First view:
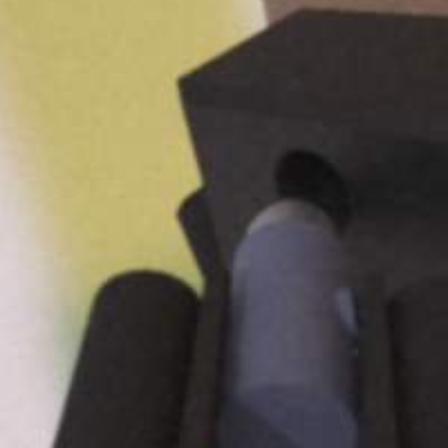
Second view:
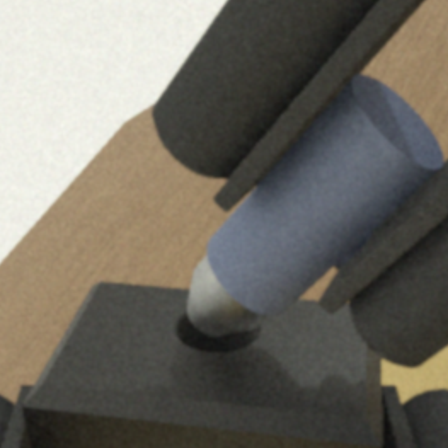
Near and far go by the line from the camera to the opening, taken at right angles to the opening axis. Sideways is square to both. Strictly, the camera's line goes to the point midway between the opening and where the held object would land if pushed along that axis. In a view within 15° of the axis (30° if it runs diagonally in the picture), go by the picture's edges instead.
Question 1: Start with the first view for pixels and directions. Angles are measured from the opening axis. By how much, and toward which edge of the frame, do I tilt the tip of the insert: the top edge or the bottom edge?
26° toward the bottom edge
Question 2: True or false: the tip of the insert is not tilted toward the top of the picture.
False
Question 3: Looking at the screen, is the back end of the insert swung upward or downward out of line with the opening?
downward
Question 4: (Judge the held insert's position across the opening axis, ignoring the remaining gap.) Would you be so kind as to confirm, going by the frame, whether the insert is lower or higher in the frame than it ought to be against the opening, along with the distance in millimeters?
Lower, 1.0 mm
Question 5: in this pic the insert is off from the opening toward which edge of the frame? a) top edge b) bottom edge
b
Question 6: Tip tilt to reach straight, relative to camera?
27° toward the camera.
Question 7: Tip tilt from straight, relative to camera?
27° away from the camera.
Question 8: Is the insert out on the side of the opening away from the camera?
Yes
